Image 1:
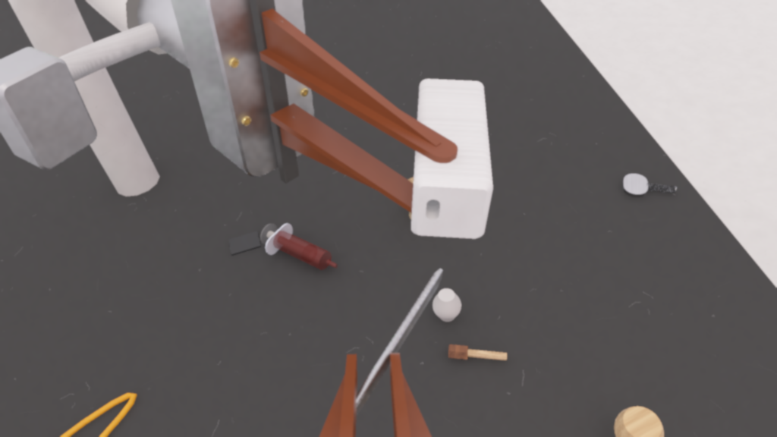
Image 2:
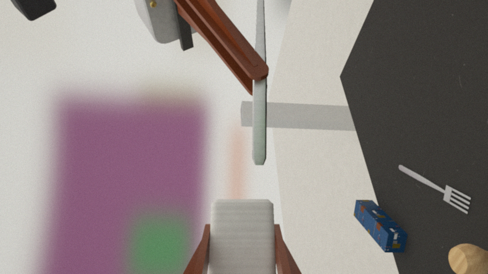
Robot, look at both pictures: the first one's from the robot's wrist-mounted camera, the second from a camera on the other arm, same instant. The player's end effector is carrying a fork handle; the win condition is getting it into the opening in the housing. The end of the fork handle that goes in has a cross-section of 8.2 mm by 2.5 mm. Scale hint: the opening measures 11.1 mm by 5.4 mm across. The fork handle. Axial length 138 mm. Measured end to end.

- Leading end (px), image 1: x=440, y=272
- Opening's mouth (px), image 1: x=432, y=209
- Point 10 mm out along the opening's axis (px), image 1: x=432, y=227
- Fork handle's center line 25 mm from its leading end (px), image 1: x=410, y=321
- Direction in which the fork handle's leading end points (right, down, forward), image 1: [0.49, -0.62, 0.61]
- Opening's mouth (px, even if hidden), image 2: x=239, y=202
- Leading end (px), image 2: x=259, y=165
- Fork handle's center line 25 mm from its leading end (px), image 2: x=259, y=121
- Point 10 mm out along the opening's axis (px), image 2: x=239, y=184
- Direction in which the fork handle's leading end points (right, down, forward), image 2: [-0.01, 1.00, -0.01]
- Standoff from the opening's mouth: 23 mm
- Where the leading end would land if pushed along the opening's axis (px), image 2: x=260, y=204
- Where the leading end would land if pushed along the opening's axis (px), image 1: x=440, y=229
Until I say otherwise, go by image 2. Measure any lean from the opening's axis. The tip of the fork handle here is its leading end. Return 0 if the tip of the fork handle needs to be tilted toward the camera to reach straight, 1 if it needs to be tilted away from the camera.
0
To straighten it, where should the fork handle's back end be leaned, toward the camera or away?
It should be leaned away from the camera.
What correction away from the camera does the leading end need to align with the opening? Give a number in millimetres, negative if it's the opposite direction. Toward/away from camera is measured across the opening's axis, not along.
-4
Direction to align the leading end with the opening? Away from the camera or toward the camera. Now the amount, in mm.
4 mm toward
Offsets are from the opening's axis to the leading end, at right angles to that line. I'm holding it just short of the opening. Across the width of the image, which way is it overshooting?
To the right.
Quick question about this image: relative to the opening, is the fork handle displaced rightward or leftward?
It's displaced rightward.
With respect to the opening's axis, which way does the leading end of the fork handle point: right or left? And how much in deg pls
1° left
